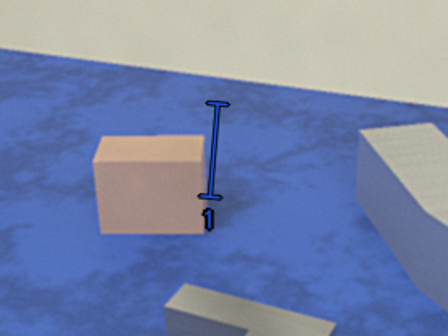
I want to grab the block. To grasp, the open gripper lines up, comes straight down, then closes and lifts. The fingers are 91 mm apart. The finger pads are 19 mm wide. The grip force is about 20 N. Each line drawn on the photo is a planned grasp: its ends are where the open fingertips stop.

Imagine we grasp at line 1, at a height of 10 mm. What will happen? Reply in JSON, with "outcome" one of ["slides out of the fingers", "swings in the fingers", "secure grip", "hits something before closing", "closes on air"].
{"outcome": "hits something before closing"}
